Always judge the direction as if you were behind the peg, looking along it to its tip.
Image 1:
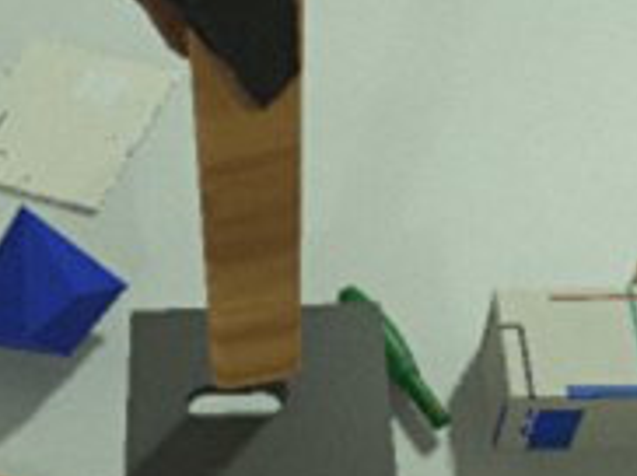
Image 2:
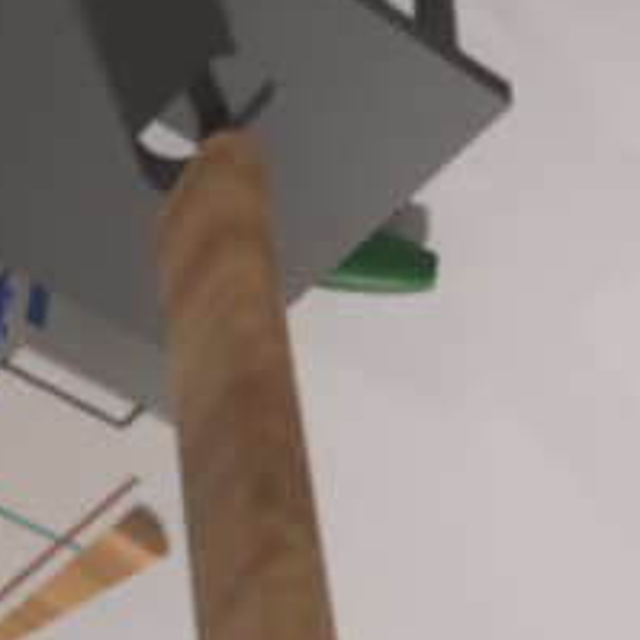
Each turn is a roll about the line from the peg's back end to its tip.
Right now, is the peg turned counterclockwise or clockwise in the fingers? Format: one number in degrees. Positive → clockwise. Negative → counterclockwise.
+27
